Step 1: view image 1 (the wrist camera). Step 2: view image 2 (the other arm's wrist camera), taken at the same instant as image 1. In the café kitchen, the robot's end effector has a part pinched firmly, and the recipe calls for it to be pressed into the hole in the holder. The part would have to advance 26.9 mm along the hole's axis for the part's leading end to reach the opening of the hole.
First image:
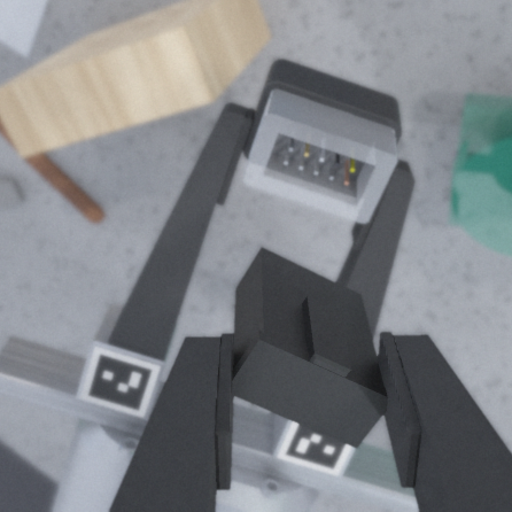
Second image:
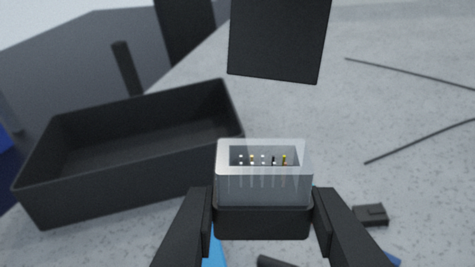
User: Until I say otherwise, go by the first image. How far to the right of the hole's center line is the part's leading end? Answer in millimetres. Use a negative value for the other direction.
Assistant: -1.5
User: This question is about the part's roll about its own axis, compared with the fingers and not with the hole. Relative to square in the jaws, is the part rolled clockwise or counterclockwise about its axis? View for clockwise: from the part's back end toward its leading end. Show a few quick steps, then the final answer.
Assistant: Across its leading end, its midline runs from [248, 266] to [347, 313]
Square in the fingers, that would run from [241, 290] to [355, 290]
So it's rolled about 29° clockwise
Final answer: Clockwise
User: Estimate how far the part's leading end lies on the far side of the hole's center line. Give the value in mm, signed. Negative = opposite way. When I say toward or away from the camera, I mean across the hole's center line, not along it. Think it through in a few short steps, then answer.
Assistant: The first image: leading end at [298, 290], hole at [318, 170]
The second image: leading end at [272, 74], hole at [263, 155]
Let g be the gap along the axis, d the offset away from the first image's camera, and s the offset to the right in the first image
s ≈ -1.5 mm
In the first image it looks 19.0 mm out along the axis: 0.48 g + 0.88 d + 0.01 s = 19.0
In the second image it looks 16.9 mm out along the axis: 0.79 g - 0.58 d + 0.22 s = 16.9
Solving: g = 26.9 mm, d = 6.9 mm
Final answer: +6.9
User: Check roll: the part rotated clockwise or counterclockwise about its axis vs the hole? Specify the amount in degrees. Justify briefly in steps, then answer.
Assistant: Across its leading end, its midline runs from [248, 266] to [347, 313]
Matched to the hole, that would run from [243, 275] to [351, 304]
So it's rolled about 11° clockwise
Final answer: Clockwise, 11°
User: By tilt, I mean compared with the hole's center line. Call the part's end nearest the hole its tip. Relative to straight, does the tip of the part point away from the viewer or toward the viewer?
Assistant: away
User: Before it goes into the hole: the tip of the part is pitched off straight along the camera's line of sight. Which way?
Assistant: Away from the lens
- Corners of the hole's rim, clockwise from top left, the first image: [278, 133], [375, 166], [357, 206], [262, 175]
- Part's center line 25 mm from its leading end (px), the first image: [309, 393]
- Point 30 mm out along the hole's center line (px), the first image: [310, 267]
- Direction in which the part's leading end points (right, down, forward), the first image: [-0.02, -0.42, 0.91]
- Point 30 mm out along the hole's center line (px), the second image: [268, 48]
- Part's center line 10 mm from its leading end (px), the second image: [278, 25]
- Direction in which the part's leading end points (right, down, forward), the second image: [-0.08, 0.91, 0.42]
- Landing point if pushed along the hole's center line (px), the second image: [266, 172]
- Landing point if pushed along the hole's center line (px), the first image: [307, 201]
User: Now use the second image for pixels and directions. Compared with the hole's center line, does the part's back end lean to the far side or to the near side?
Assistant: Far side
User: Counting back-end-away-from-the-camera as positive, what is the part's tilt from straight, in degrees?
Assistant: 9 degrees
